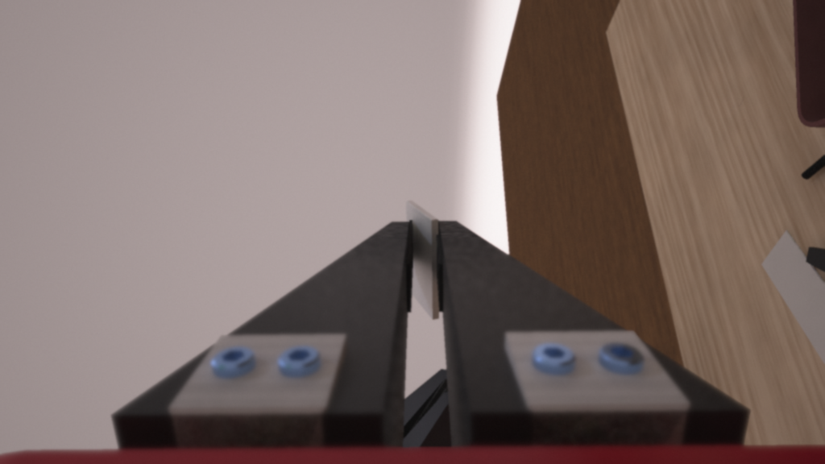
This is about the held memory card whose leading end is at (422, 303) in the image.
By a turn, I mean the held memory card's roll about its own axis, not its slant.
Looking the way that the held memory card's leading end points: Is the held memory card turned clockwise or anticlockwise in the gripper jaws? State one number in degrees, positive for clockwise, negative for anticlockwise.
-19

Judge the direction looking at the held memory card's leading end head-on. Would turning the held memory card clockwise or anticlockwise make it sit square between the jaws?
anticlockwise

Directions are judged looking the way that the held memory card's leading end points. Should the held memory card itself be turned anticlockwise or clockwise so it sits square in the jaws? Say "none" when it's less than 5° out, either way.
clockwise
